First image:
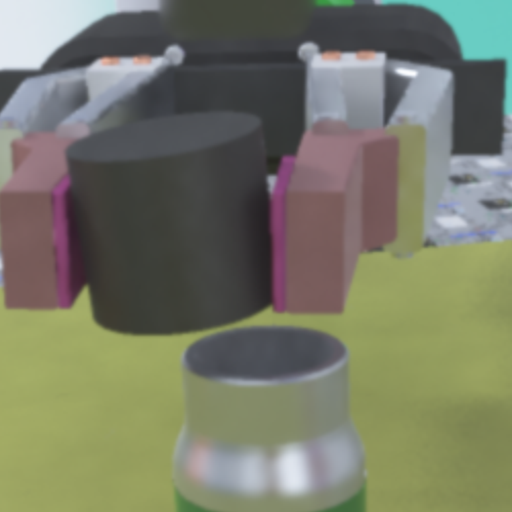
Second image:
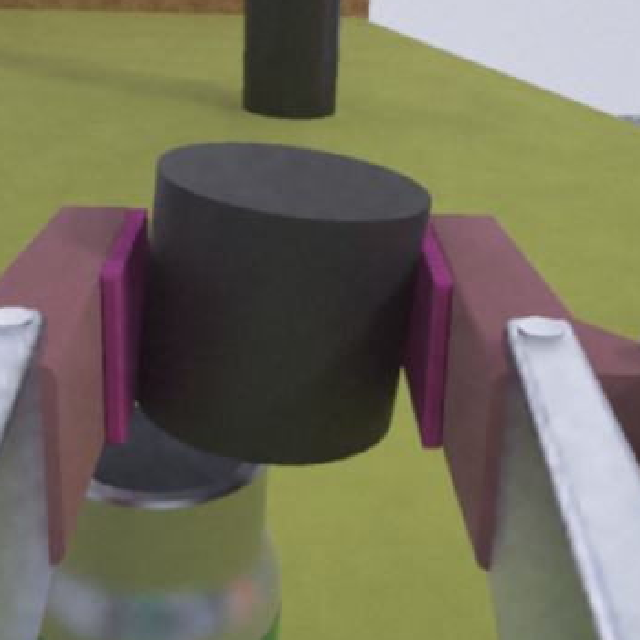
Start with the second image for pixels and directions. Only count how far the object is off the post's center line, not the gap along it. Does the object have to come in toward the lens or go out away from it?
out

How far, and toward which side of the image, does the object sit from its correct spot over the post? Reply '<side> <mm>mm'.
right 14.1mm

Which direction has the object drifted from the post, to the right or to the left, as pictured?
It has drifted to the right.

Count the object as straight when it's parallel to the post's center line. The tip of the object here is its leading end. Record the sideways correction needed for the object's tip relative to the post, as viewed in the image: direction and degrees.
Right, 4.9°

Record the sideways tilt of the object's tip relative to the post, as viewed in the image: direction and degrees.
Left, 4.9°
